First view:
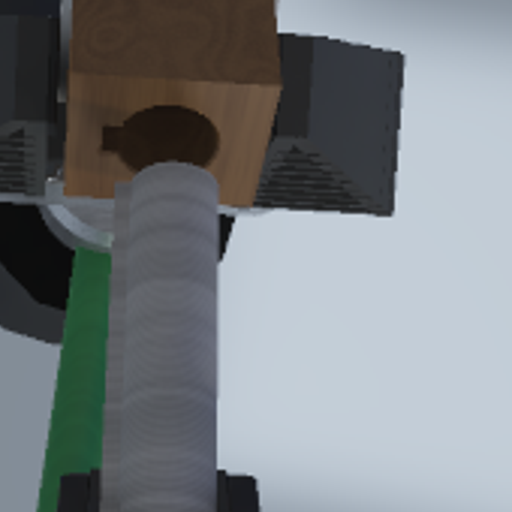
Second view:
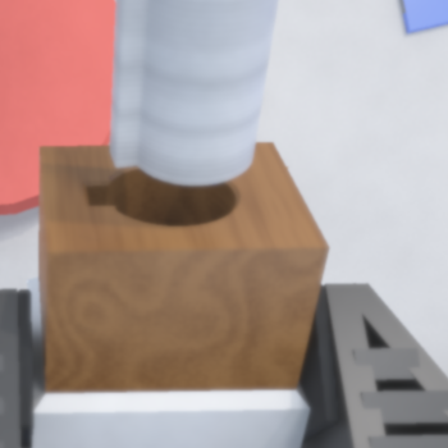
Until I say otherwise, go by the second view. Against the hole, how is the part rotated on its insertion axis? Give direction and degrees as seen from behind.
Anticlockwise 5.4°
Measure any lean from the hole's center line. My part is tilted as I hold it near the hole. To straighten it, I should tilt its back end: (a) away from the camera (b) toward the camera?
a
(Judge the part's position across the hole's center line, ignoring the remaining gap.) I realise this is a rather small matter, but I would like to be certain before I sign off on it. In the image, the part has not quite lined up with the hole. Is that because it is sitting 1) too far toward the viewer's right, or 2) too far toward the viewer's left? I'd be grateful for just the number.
1
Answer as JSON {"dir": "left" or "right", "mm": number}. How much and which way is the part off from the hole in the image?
{"dir": "right", "mm": 1.7}
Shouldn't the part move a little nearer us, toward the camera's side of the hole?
No
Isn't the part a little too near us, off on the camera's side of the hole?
Yes
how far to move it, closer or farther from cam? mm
farther, 2.3 mm
